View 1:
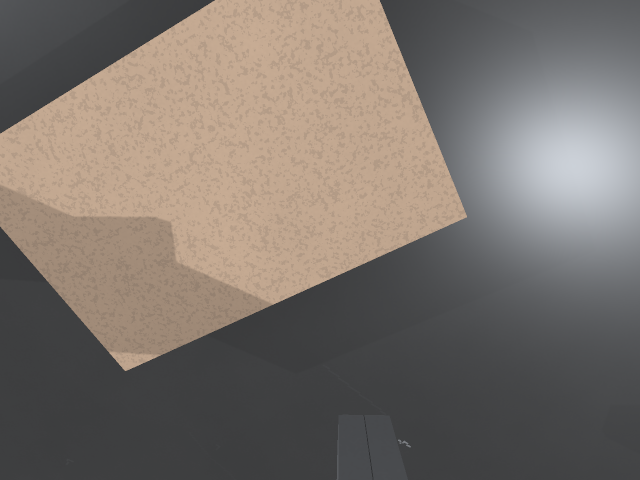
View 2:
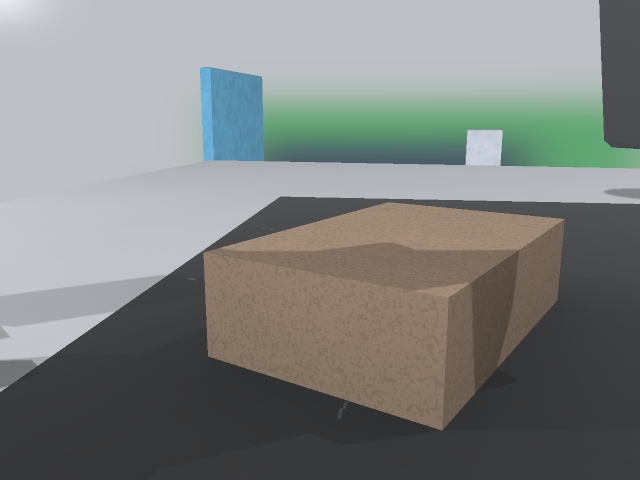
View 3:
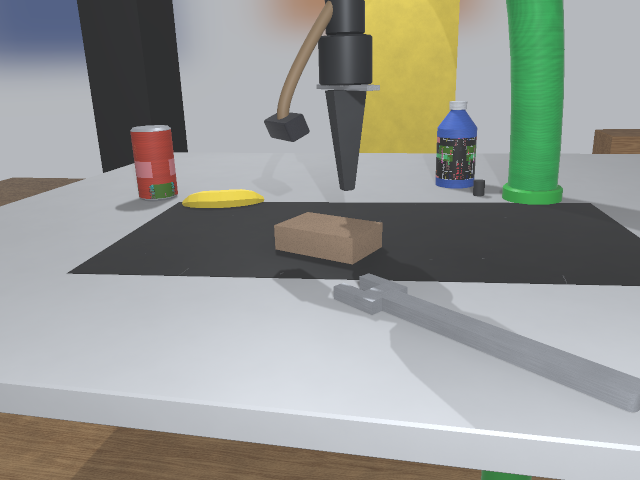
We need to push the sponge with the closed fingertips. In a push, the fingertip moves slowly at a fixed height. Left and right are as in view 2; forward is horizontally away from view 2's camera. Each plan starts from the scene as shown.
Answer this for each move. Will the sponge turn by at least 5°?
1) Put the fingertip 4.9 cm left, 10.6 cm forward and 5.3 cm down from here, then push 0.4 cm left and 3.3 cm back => No
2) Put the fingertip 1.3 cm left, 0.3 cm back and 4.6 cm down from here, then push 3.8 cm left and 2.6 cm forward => No
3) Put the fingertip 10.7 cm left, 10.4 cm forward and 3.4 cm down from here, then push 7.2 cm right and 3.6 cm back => Yes
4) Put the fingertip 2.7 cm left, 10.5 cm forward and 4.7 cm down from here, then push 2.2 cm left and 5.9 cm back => No
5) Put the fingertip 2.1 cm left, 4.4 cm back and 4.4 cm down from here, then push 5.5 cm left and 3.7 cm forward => Yes
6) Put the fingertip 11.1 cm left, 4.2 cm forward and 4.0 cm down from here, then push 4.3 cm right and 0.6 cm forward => Yes
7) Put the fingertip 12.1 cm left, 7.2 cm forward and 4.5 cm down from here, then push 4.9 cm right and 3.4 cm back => No
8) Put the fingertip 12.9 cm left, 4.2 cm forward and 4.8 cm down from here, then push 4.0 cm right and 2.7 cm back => Yes
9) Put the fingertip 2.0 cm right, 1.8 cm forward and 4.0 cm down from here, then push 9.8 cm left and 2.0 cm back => Yes
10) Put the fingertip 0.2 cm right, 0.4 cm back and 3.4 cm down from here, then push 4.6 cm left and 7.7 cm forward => Yes
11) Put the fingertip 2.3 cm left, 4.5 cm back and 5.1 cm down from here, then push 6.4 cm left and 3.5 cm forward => Yes
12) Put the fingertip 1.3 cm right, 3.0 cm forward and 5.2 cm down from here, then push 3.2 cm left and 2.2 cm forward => Yes
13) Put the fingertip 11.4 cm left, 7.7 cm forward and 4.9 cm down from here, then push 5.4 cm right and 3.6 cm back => Yes
